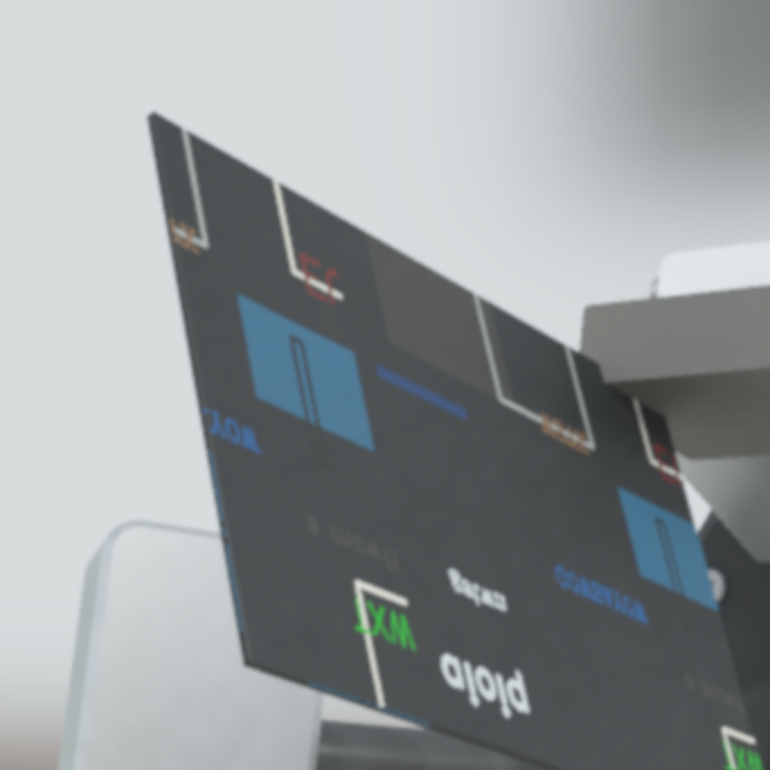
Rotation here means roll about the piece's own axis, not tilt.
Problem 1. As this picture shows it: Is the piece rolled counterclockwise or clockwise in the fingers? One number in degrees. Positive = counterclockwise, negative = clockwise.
21
